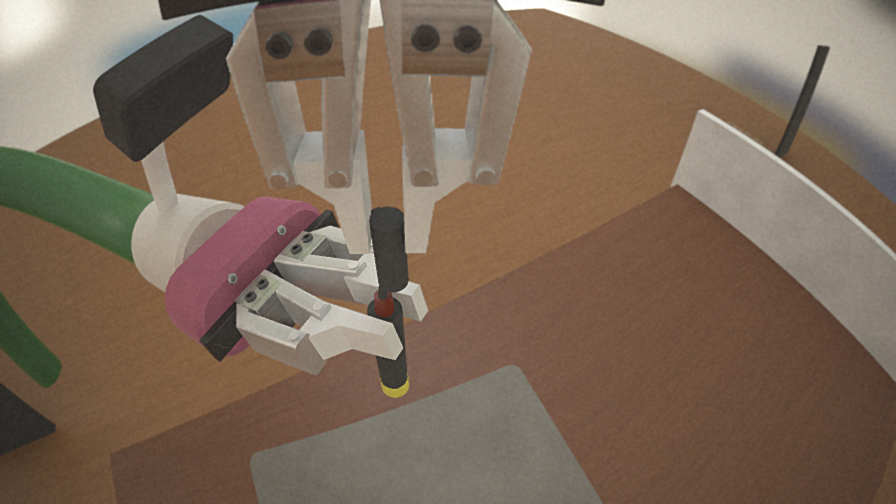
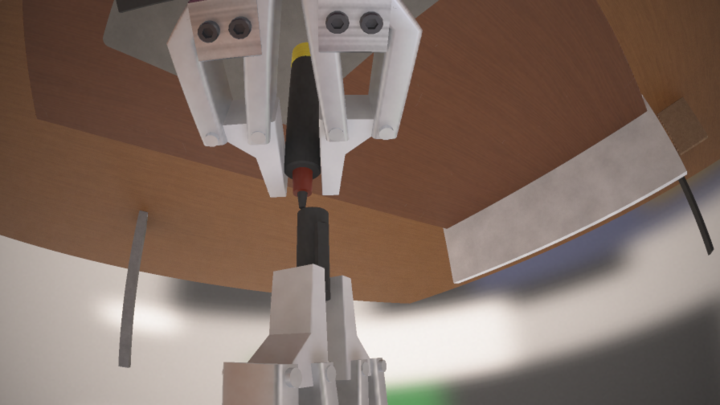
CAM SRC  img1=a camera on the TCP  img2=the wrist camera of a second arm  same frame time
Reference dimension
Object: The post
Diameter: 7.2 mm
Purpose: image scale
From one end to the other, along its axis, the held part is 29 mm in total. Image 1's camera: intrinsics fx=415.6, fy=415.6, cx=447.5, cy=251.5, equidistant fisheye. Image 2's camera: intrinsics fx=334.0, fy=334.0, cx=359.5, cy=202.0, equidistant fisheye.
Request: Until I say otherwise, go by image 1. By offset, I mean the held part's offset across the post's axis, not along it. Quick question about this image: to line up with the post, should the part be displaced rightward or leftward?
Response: It should be displaced leftward.

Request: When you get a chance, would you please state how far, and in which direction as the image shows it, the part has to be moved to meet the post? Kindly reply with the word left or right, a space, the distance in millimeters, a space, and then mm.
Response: left 4.2 mm

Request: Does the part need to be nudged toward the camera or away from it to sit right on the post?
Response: Toward it

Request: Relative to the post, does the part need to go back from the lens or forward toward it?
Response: Forward toward the lens, 1.1 mm.

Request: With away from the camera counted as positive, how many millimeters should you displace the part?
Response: -1.1 mm
